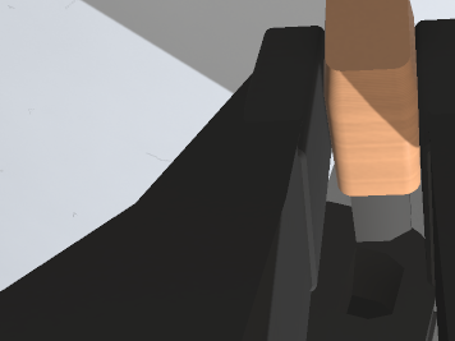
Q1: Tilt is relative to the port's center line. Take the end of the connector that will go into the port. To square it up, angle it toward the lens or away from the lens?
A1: Toward the lens

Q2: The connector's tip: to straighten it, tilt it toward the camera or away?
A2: Toward, by 6°.

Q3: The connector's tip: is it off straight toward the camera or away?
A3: Away, by 6°.

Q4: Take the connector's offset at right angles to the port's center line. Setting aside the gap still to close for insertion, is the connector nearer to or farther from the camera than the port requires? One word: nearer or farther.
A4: farther

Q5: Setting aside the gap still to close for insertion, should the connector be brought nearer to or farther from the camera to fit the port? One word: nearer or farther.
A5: nearer

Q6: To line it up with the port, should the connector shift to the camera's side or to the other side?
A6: the camera's side

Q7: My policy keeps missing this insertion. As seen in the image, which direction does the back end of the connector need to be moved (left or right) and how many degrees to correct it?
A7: Right, 6 degrees

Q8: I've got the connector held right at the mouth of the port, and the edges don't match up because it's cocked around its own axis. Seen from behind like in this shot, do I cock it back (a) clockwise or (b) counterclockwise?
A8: a
